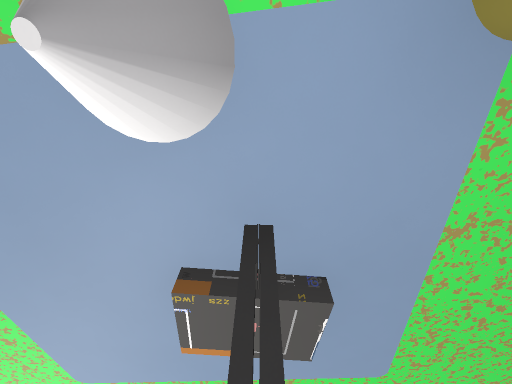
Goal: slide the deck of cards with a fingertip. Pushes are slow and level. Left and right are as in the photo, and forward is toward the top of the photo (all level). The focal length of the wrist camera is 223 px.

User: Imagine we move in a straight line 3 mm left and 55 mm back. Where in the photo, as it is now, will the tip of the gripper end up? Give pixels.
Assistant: [252, 305]

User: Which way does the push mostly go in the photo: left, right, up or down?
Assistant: down

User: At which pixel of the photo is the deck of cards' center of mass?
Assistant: [250, 317]

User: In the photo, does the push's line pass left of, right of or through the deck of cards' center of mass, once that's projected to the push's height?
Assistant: Through it

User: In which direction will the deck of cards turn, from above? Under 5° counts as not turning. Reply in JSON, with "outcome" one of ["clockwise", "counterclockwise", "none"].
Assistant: {"outcome": "none"}

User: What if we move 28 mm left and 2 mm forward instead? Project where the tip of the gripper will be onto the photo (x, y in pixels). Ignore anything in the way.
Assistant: [201, 232]

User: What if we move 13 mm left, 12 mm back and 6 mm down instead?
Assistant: [235, 246]

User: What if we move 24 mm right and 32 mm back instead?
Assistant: [300, 281]
